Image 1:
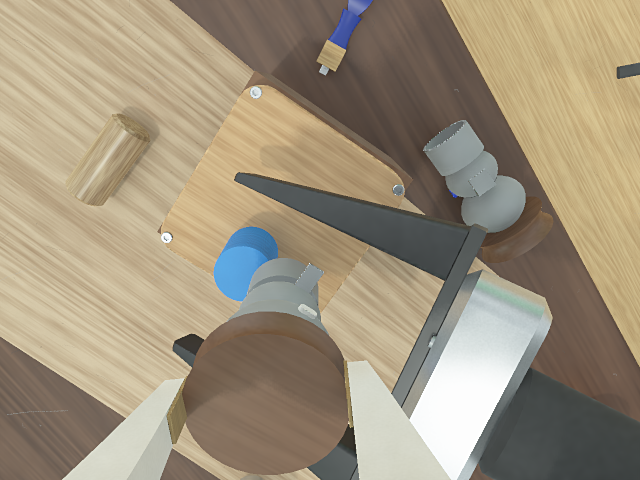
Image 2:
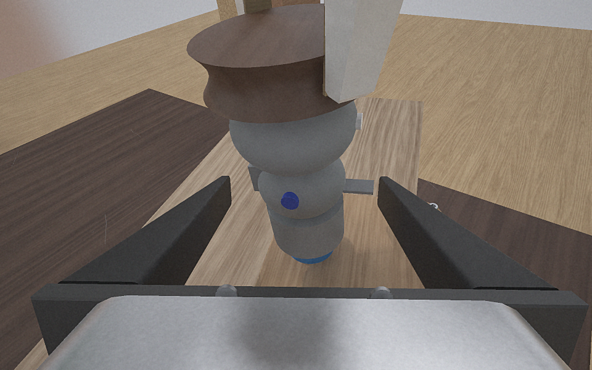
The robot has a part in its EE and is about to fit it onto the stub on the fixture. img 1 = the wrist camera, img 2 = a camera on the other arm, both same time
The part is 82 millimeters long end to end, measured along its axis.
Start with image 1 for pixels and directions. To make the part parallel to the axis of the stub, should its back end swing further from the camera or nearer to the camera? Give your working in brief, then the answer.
If it were straight, the part would be seen about 22° from end-on
It's seen about 25° from end-on
Its back end leans 25 - 22 = 3° further from the camera, so its leading end points nearer to the camera
Answer: nearer

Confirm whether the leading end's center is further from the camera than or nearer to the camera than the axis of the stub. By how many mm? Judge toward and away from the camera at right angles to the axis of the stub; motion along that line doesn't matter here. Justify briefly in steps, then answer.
Image 1: leading end at (284, 289), stub at (243, 274)
Image 2: leading end at (308, 229), stub at (307, 201)
Let g be the gap along the axis, d the offset away from image 1's camera, and s the offset to the right in image 1
s ≈ 19.0 mm
In image 1 it looks -0.1 mm out along the axis: 0.37 g + 0.92 d - 0.1 s = -0.1
In image 2 it looks -12.5 mm out along the axis: 0.72 g - 0.05 d - 0.69 s = -12.5
Solving: g = 1.0 mm, d = 1.6 mm
Answer: further, 1.6 mm
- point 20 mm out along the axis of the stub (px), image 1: (236, 291)
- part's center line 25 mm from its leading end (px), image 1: (280, 316)
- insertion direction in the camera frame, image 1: [0.00, -0.28, 0.96]
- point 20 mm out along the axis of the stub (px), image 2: (305, 168)
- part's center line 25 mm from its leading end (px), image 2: (302, 187)
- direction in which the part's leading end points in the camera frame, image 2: [0.12, 0.74, 0.66]
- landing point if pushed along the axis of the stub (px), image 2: (309, 231)
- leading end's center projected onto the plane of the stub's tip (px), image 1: (284, 288)

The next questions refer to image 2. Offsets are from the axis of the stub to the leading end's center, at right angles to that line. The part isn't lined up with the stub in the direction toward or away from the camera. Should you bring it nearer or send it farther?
Farther

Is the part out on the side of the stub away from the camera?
No

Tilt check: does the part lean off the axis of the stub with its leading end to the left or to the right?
right

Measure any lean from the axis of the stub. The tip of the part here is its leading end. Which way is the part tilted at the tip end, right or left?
Right
